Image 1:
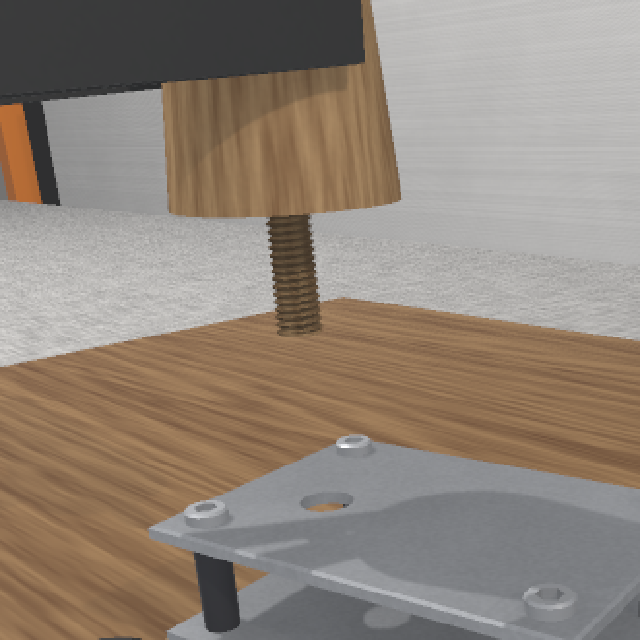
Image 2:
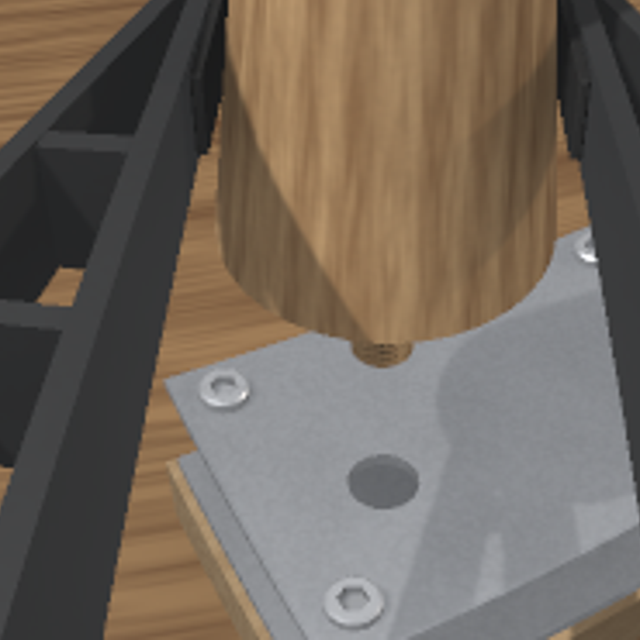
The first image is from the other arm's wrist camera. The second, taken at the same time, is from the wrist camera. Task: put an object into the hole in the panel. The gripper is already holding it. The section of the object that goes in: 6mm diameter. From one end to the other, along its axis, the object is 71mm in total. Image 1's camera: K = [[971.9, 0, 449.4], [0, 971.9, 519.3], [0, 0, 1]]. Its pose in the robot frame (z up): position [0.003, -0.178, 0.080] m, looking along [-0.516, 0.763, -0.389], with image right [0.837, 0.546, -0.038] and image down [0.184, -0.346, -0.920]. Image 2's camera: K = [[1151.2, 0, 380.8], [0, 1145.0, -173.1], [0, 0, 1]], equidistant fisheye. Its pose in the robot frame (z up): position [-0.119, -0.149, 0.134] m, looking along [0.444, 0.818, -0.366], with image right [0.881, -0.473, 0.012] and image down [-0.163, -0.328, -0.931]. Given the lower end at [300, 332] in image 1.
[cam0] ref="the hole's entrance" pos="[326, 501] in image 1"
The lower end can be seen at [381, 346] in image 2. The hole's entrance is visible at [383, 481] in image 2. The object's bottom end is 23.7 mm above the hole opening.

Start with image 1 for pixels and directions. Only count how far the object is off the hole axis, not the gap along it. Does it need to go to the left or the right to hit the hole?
right
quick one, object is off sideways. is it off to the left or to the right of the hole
to the left
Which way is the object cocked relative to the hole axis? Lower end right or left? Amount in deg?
0°
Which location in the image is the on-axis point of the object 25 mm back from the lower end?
[278, 125]
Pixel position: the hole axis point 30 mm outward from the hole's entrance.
[306, 282]
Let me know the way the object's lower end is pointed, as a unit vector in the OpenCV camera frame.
[0.04, 0.91, 0.40]
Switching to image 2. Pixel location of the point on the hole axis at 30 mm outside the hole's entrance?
[387, 289]
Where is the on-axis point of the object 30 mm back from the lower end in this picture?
[390, 85]
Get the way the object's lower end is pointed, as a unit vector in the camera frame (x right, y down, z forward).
[-0.02, 0.93, 0.38]
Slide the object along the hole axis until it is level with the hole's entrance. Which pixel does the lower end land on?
[379, 490]
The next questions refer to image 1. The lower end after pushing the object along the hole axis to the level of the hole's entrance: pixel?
[317, 502]
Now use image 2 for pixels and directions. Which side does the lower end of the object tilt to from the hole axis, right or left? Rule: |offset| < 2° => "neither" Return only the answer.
neither
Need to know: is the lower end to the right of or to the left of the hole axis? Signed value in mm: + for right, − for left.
0
